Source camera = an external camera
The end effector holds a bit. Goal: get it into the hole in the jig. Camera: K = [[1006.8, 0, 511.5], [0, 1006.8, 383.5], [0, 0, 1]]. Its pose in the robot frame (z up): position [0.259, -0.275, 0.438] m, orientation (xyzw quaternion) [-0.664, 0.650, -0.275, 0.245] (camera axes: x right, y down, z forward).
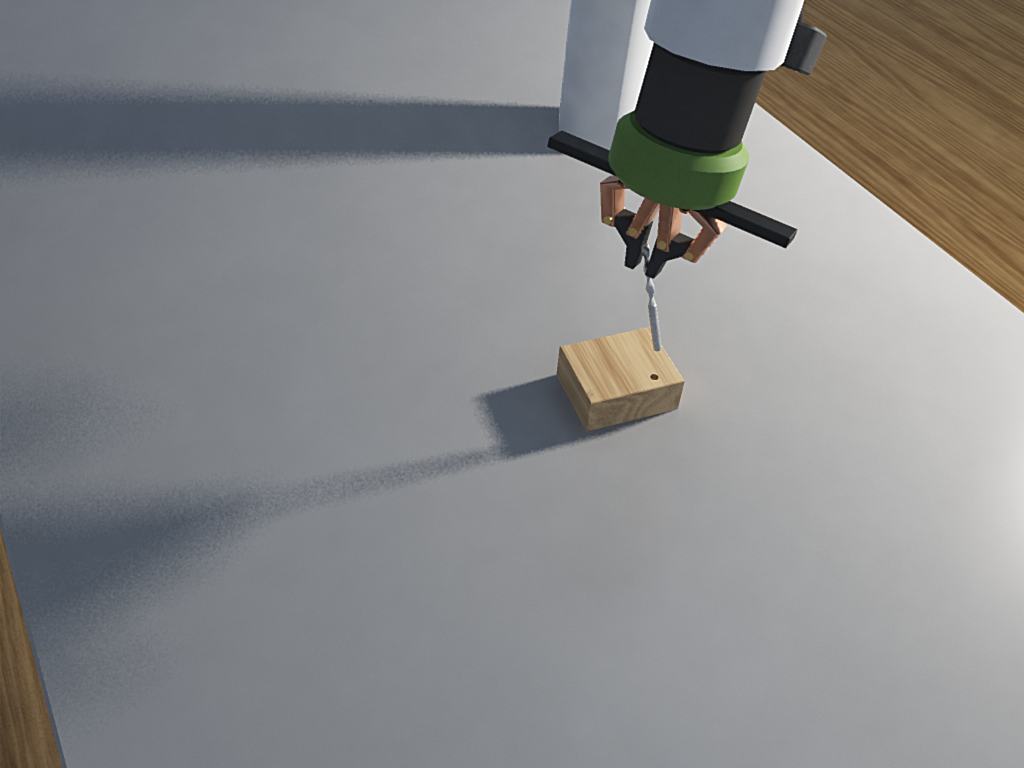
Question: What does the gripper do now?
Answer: Swing the bit's rear end 16° right and 10° toward the camera, pivoting on its leading end. Move the bit 1 mm right and 2 mm toward the camera. Then push it straight in.

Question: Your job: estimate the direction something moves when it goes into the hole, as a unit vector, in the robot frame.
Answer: [0.00, 0.00, -1.00]

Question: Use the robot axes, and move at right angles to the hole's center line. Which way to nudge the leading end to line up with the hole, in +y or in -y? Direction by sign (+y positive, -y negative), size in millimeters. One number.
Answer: -1

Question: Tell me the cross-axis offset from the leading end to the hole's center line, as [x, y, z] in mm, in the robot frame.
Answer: [-2.1, -1.0, 0.0]
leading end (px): (657, 349)
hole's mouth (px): (654, 377)
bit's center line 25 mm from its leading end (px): (652, 311)
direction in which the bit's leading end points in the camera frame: [0.18, 0.82, 0.54]
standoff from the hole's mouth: 20 mm
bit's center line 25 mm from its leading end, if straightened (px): (664, 316)
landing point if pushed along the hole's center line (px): (652, 374)
